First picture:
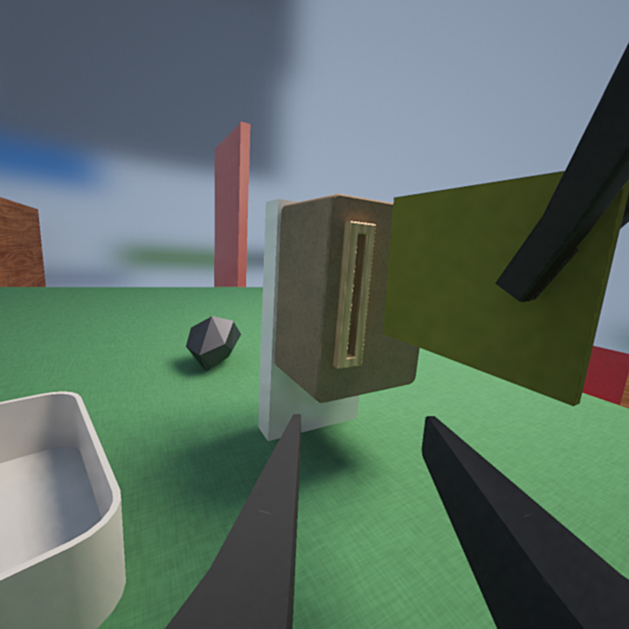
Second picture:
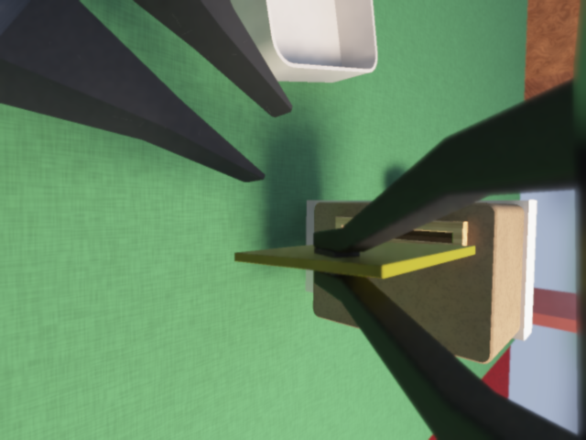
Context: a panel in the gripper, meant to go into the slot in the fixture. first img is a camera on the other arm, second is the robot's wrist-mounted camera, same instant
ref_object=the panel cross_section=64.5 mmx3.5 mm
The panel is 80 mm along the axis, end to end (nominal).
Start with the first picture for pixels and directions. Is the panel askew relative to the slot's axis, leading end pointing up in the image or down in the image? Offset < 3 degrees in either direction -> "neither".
neither
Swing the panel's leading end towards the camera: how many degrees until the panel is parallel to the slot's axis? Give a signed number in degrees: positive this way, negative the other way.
0
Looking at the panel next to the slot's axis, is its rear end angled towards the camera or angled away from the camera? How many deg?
0 degrees
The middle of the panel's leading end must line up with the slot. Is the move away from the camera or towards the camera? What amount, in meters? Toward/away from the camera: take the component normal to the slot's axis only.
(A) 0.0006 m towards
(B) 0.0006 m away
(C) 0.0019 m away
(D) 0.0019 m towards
D
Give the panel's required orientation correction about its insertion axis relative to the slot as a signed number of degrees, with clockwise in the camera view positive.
3°
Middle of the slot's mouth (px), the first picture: (356, 298)
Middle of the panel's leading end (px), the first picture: (390, 268)
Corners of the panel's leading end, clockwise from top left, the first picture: (393, 197), (399, 198), (388, 333), (382, 333)
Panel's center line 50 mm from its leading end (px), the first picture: (492, 280)
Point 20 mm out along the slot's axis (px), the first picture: (382, 305)
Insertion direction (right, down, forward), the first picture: [-0.49, -0.20, 0.85]
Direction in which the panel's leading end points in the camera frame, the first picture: [-0.49, -0.20, 0.85]
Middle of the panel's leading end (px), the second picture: (404, 246)
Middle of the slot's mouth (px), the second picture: (390, 233)
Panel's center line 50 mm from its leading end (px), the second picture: (346, 255)
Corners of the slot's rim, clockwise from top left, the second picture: (342, 226), (452, 232), (451, 243), (342, 234)
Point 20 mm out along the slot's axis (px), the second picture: (372, 235)
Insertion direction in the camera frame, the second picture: [0.68, -0.02, 0.73]
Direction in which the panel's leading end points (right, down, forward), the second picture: [0.68, -0.01, 0.73]
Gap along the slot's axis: 0.0181 m
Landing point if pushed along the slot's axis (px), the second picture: (420, 244)
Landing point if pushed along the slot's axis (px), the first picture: (366, 265)
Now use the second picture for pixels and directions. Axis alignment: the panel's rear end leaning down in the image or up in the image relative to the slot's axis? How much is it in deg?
0 degrees
